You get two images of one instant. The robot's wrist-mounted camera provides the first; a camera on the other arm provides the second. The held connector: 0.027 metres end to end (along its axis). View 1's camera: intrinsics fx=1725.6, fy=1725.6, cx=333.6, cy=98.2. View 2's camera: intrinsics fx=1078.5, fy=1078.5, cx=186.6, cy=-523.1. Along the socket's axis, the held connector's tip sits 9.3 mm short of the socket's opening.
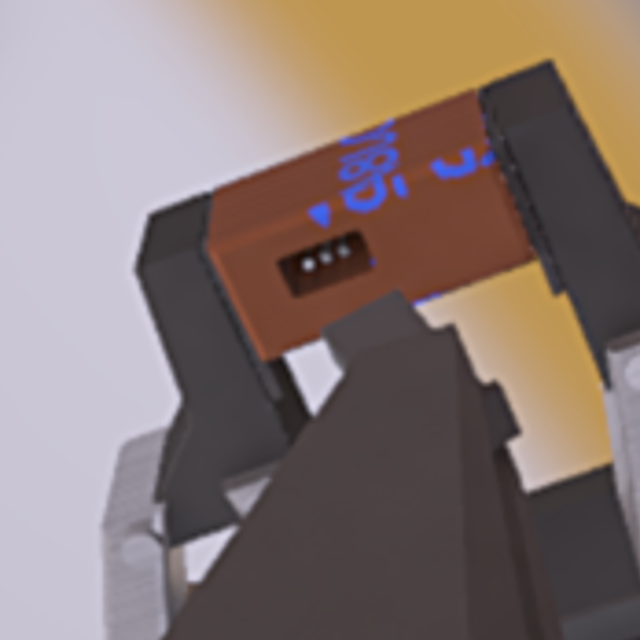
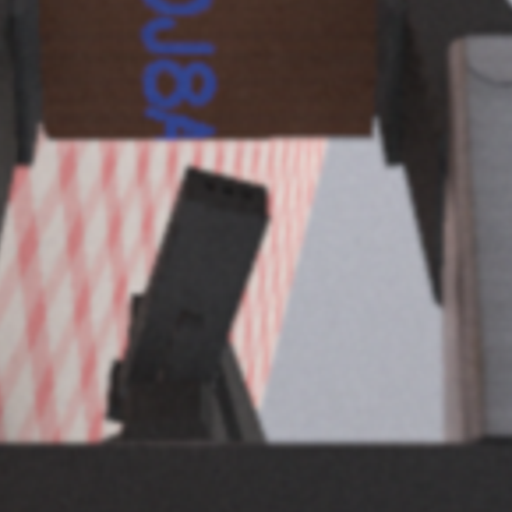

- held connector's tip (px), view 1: (366, 325)
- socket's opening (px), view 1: (326, 264)
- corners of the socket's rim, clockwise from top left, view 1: (274, 259), (359, 227), (378, 268), (293, 300)
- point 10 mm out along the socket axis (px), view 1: (326, 309)
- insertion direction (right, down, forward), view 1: [-0.01, -0.36, 0.93]
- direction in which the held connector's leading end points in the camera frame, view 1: [-0.28, -0.23, 0.93]
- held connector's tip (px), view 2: (228, 190)
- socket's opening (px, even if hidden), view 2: (254, 82)
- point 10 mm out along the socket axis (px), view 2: (254, 168)
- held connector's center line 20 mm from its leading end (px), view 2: (173, 351)
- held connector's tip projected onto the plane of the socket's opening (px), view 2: (227, 107)
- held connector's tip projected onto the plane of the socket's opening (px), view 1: (363, 283)
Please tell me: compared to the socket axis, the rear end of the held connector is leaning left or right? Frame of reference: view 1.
right
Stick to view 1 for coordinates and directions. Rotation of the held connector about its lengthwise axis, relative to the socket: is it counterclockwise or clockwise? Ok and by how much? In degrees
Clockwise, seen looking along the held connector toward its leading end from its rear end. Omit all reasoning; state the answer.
clockwise, 0.1°
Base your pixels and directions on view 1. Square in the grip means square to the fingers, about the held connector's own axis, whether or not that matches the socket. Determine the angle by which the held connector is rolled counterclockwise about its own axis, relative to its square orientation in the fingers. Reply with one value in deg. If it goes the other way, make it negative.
0.0
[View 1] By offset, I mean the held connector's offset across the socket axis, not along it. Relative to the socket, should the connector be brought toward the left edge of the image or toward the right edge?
It should be brought toward the left edge.
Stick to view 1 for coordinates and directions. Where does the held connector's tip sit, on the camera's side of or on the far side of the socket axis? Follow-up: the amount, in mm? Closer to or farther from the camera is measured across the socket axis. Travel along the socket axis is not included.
far side, 2.3 mm
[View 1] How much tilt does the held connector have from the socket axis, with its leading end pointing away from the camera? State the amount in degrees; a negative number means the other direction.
6.5
